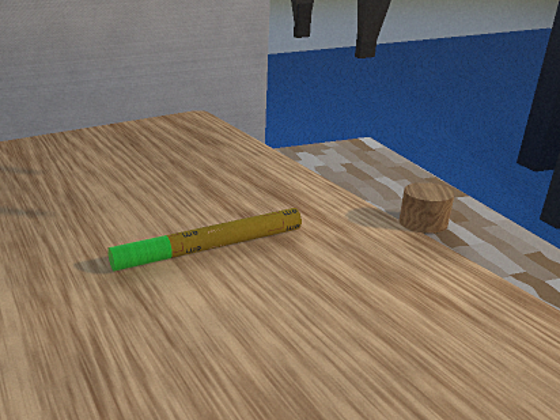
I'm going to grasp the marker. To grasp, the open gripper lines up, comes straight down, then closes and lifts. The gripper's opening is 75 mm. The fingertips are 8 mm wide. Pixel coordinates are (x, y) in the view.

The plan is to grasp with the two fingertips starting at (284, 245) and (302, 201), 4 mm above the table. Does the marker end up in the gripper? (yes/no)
no
